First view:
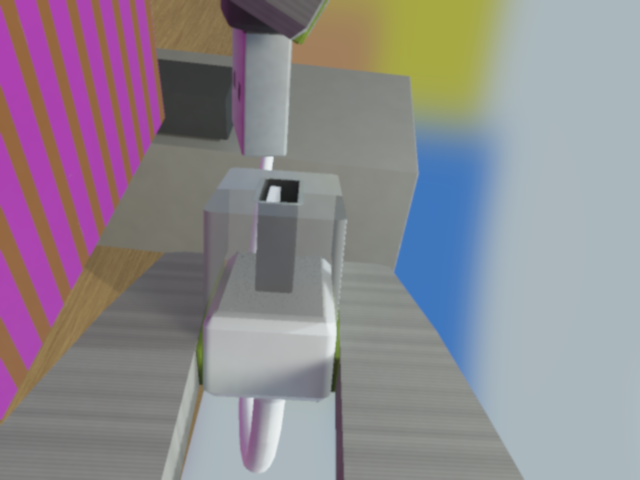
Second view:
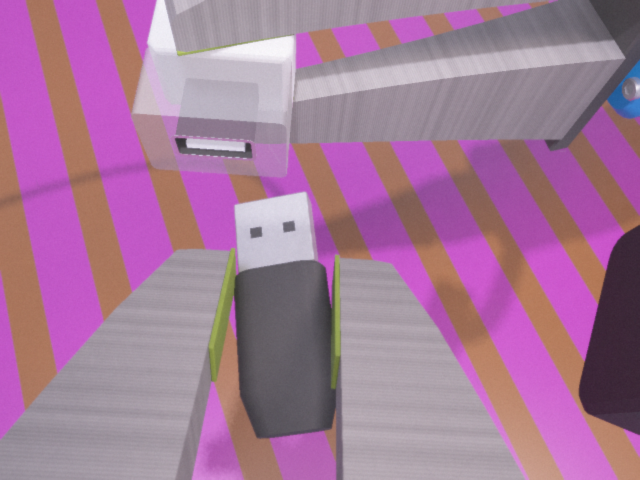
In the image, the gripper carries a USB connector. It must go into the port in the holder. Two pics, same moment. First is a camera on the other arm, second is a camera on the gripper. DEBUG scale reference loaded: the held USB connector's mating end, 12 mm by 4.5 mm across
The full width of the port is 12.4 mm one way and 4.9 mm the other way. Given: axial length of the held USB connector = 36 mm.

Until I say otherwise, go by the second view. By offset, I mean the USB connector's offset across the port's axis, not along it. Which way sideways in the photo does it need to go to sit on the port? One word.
left
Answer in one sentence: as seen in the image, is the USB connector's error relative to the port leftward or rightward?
Its error is rightward.
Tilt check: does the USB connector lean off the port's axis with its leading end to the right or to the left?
Left
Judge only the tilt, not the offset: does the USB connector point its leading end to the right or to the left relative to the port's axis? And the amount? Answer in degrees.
Left, 9°
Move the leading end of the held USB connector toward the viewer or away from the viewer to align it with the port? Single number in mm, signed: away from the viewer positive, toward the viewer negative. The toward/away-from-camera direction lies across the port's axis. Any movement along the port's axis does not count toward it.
-1.0
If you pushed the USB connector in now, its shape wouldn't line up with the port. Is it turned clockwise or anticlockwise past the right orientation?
It's turned anticlockwise past it.
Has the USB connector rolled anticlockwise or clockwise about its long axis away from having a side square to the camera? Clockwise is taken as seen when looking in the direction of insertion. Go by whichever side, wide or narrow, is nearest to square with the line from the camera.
Anticlockwise
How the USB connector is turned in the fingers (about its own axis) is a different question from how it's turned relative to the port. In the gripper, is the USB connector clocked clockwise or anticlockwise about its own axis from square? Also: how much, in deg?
Anticlockwise, 13°
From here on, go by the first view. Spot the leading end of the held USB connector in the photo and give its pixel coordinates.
[257, 138]
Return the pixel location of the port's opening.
[280, 190]
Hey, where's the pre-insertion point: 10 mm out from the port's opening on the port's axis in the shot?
[284, 113]
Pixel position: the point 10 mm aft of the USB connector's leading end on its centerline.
[259, 42]
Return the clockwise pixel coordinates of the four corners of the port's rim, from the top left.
[265, 178], [299, 180], [297, 203], [257, 201]
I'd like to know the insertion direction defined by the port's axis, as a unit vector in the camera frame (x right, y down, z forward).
[-0.07, 0.94, 0.33]
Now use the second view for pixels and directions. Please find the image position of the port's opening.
[214, 148]
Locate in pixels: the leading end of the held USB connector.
[273, 203]
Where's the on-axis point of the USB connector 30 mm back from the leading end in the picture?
[290, 390]
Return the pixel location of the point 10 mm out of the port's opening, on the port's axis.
[206, 201]
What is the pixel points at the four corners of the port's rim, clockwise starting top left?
[174, 137], [251, 142], [252, 158], [179, 153]
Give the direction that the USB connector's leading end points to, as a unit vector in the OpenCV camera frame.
[-0.12, -0.91, 0.40]
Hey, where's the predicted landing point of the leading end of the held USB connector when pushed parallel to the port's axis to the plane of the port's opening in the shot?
[277, 160]
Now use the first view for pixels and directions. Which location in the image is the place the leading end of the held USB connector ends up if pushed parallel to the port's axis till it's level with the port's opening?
[254, 210]
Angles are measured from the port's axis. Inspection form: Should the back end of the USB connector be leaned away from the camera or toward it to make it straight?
The back end should be leaned 9° away from the camera.
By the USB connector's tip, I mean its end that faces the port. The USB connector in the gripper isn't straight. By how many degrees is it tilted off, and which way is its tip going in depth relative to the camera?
9°, tip away from the camera
